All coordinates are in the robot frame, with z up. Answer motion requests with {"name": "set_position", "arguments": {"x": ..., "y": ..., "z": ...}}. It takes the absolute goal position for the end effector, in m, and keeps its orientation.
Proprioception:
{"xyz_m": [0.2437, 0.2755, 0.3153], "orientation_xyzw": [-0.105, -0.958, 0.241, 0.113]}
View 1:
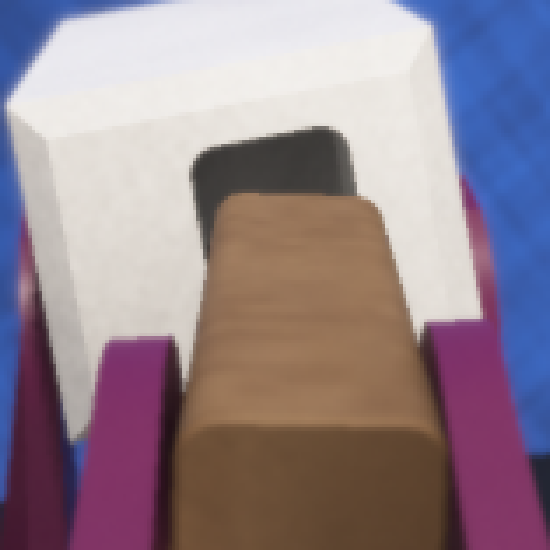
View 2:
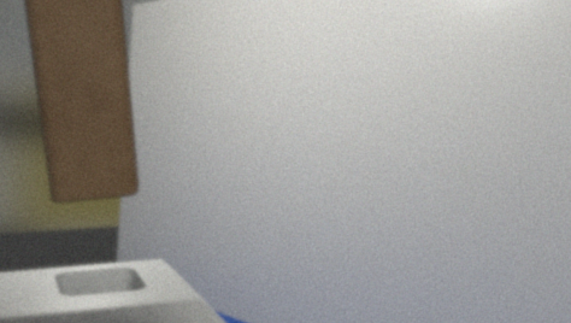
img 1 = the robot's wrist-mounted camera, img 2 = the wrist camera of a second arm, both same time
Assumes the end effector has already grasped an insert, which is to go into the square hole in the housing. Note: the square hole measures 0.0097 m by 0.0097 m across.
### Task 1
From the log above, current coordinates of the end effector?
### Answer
[0.2437, 0.2755, 0.3153]

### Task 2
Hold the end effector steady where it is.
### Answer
{"name": "set_position", "arguments": {"x": 0.2437, "y": 0.2755, "z": 0.3153}}
